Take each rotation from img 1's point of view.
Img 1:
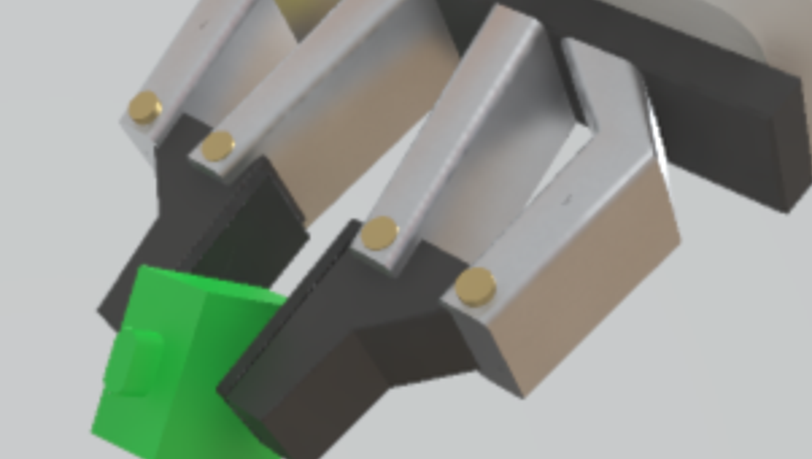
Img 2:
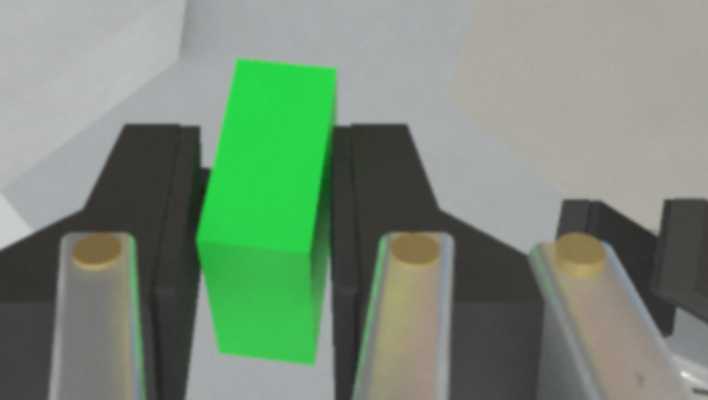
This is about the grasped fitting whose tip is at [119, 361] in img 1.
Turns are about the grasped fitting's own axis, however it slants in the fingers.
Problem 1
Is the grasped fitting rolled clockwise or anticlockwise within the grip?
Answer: anticlockwise
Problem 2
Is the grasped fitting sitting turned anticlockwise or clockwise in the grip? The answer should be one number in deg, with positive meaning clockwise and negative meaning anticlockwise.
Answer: -8
